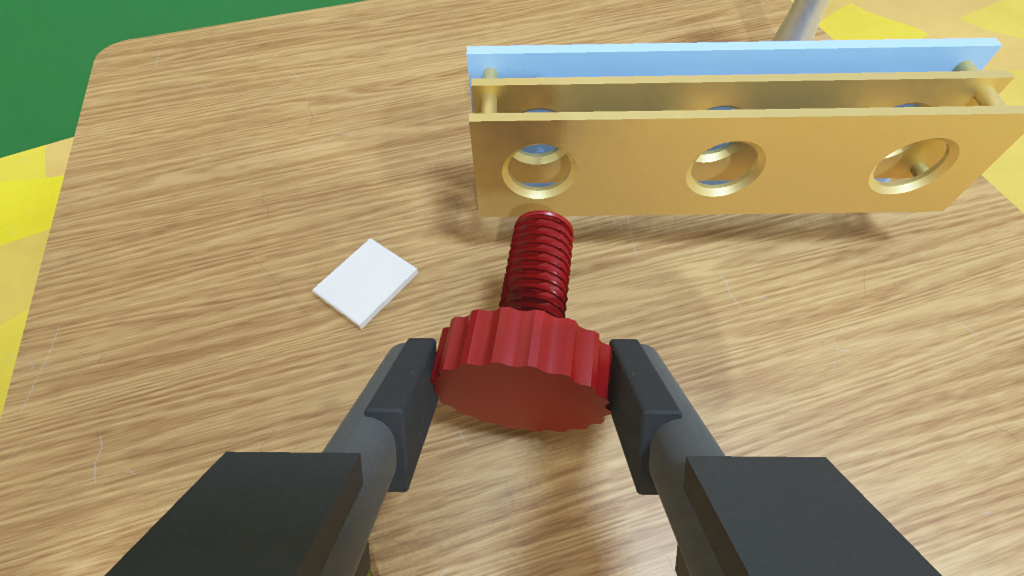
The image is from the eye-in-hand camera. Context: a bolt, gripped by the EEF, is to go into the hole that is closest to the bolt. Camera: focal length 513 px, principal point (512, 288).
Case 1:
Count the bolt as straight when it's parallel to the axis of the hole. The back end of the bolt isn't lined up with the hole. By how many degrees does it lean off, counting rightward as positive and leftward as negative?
-9°
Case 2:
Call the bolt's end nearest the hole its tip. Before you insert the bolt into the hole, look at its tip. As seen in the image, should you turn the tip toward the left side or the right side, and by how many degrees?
The left side, 9 degrees
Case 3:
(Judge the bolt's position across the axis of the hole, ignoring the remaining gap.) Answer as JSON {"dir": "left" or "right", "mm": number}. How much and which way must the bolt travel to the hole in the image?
{"dir": "left", "mm": 0.6}
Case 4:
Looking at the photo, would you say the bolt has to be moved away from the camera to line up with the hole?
No
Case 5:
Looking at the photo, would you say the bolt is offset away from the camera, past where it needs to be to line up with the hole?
Yes
